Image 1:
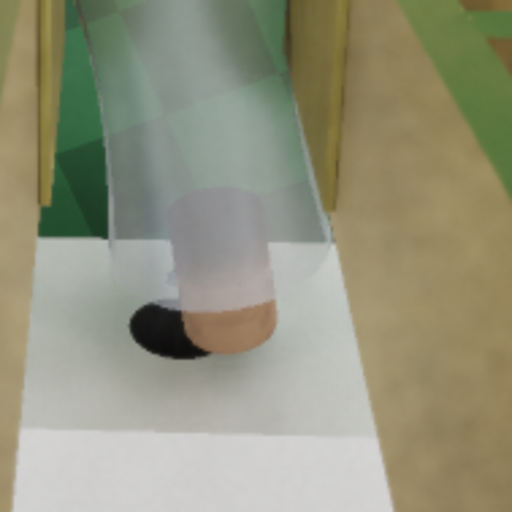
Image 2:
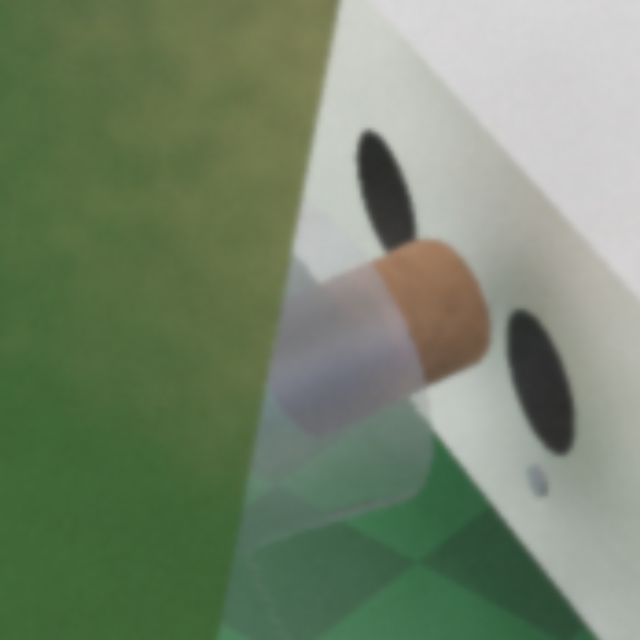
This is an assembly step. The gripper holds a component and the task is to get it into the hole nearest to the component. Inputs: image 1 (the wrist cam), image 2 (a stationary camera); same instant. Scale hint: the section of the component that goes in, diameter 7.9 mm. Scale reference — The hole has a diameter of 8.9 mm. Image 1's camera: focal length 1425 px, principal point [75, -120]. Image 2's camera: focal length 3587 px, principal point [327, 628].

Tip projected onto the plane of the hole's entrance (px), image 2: [507, 283]
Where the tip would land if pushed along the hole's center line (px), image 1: [229, 360]
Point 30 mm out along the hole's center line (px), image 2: [56, 539]
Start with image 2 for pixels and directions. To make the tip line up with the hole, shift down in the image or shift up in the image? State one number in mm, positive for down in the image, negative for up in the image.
6.0
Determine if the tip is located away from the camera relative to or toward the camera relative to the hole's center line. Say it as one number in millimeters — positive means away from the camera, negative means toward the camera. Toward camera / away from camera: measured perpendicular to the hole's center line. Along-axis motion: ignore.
0.2
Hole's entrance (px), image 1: [179, 327]
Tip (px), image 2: [452, 300]
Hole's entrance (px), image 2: [540, 382]
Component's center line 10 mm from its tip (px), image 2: [308, 365]
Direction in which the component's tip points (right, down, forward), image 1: [0.16, 0.94, 0.30]
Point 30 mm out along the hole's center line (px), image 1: [189, 12]
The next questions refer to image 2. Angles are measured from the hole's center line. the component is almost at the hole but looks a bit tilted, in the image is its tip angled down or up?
its tip is angled up.
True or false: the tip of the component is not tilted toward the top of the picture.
False
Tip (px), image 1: [231, 325]
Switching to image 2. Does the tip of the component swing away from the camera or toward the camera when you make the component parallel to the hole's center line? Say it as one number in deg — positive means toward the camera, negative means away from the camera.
7
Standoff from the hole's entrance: 3.5 mm
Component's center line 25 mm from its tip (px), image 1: [191, 56]
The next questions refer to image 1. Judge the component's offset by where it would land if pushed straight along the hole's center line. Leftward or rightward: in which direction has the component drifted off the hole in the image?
Rightward
